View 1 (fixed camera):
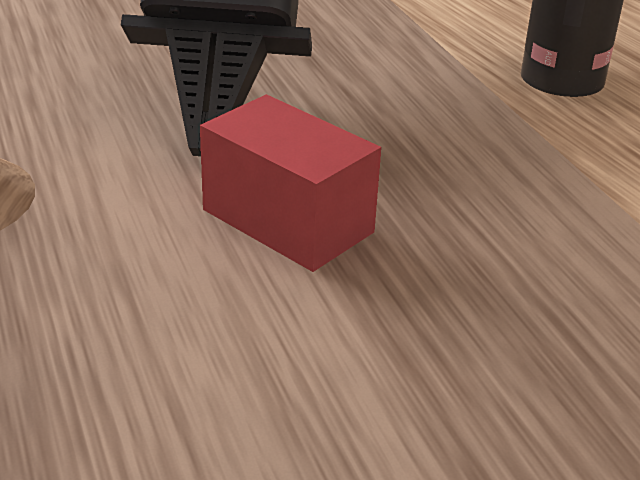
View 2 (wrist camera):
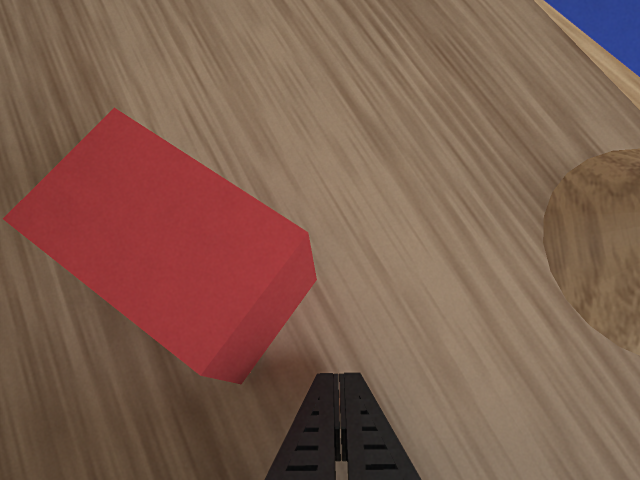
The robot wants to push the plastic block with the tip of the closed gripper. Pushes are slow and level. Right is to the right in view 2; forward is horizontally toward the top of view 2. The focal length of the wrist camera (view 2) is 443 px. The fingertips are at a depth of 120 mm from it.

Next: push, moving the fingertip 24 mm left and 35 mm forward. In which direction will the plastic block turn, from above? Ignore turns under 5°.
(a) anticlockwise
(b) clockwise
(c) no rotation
a

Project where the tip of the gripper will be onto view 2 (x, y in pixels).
[257, 266]

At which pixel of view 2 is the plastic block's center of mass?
[181, 253]

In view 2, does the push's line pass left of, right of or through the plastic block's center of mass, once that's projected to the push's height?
Right of it

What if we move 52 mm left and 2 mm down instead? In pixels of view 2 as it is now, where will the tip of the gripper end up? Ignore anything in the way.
[151, 389]
